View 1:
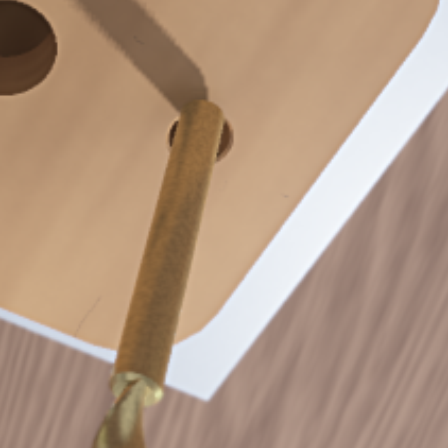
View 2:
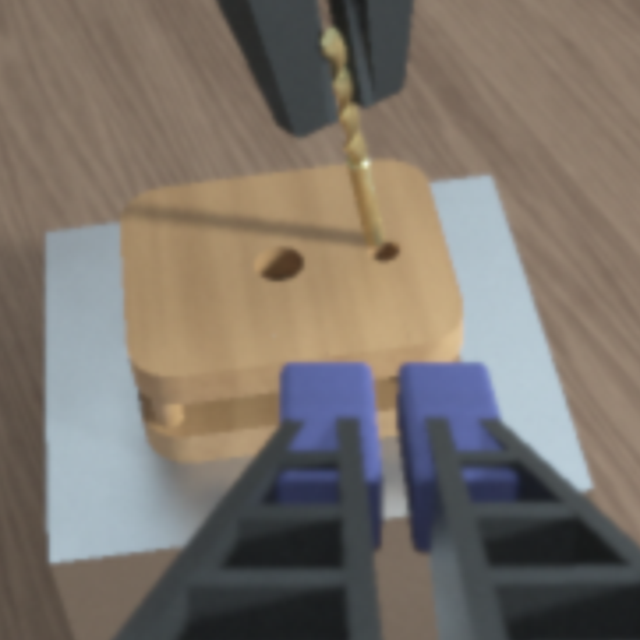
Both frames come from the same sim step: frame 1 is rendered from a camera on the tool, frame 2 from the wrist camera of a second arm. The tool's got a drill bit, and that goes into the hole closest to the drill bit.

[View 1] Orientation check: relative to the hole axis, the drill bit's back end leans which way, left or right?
left

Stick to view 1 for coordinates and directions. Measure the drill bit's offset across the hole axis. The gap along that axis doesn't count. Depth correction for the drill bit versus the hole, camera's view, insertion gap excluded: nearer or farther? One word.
farther

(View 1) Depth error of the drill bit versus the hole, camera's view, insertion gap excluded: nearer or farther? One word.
nearer

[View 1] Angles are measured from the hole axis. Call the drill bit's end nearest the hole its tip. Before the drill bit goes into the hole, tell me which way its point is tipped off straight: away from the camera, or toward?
Toward

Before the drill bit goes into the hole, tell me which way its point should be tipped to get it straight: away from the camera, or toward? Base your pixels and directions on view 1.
Away

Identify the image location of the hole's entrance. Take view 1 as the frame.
(199, 138)

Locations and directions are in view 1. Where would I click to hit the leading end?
(203, 113)

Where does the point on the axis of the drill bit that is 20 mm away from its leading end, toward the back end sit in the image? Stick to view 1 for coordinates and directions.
(159, 289)

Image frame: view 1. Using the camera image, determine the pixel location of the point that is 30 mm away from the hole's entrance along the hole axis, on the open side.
(251, 370)

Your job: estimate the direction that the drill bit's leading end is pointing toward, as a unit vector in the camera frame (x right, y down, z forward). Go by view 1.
[0.25, -0.64, 0.73]

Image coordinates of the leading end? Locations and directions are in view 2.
(374, 239)

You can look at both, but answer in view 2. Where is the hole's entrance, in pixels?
(384, 250)

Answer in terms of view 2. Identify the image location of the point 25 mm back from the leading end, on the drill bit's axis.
(359, 172)

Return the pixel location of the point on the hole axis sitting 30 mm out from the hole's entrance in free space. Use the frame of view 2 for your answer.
(380, 123)

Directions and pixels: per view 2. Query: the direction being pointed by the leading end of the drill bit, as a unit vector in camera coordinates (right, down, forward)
[0.13, 0.37, 0.92]

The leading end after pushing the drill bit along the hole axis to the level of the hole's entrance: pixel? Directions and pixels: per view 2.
(374, 241)

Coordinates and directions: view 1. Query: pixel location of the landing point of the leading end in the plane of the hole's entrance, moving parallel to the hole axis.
(202, 109)

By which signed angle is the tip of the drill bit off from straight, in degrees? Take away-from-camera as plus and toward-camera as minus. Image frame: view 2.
+20°

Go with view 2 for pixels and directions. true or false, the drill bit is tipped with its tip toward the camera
false
